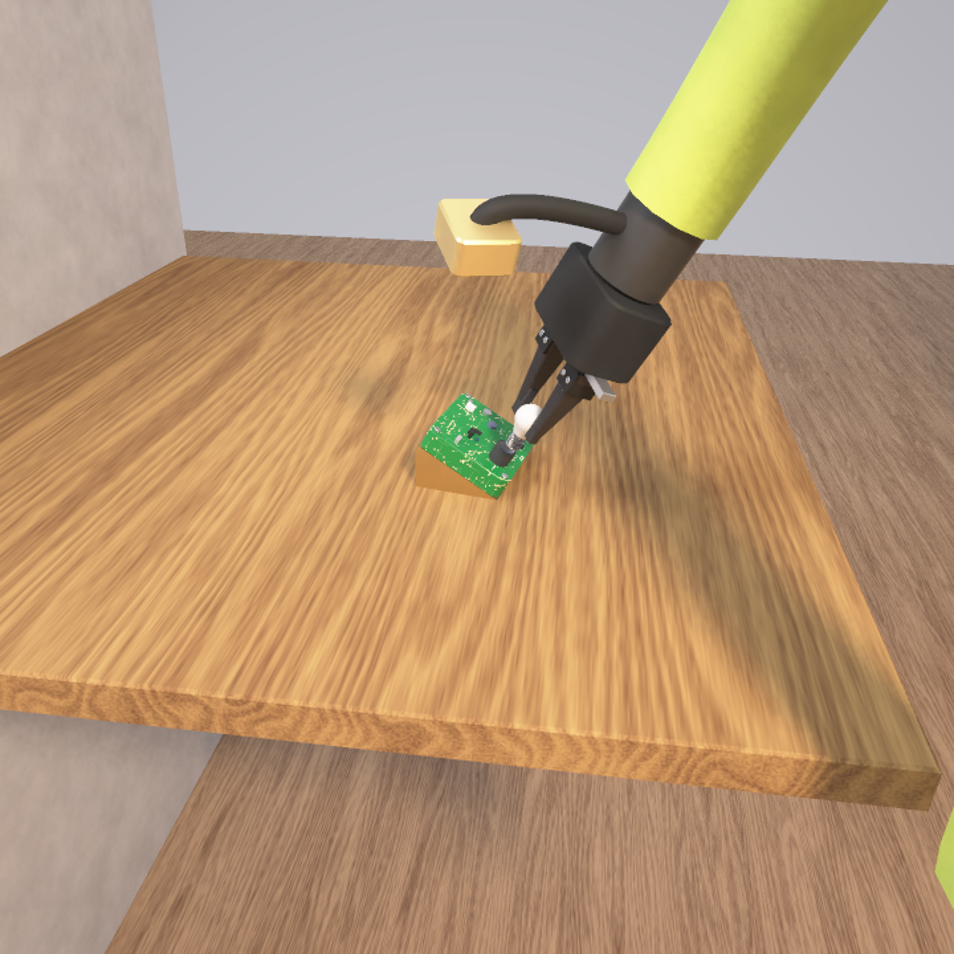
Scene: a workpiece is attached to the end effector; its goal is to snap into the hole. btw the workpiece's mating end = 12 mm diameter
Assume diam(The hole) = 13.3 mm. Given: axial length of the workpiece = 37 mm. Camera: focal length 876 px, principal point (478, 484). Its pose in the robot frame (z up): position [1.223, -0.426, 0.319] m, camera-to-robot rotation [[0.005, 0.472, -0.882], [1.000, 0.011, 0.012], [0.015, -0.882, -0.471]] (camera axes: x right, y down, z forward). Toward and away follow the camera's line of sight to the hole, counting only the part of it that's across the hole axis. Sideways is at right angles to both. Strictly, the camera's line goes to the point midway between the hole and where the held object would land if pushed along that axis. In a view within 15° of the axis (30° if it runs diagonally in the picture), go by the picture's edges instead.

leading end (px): (512, 445)
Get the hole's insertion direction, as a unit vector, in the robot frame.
[-0.16, -0.46, -0.88]
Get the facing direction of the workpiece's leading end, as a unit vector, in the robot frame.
[-0.16, -0.46, -0.88]
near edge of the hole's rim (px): (504, 451)
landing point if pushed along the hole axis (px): (503, 457)
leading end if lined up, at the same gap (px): (515, 435)
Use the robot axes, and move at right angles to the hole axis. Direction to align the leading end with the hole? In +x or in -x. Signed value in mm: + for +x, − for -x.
-15.2
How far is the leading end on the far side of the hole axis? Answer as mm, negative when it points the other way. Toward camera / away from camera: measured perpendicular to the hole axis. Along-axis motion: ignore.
-15.2
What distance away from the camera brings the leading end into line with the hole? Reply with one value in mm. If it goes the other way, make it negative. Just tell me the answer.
15.2
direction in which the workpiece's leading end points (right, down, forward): [-0.47, 0.69, 0.55]
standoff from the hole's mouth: 12.6 mm
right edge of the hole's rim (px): (514, 452)
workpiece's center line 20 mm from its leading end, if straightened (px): (526, 425)
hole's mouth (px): (506, 447)
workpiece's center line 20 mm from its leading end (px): (526, 425)
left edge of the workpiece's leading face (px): (505, 441)
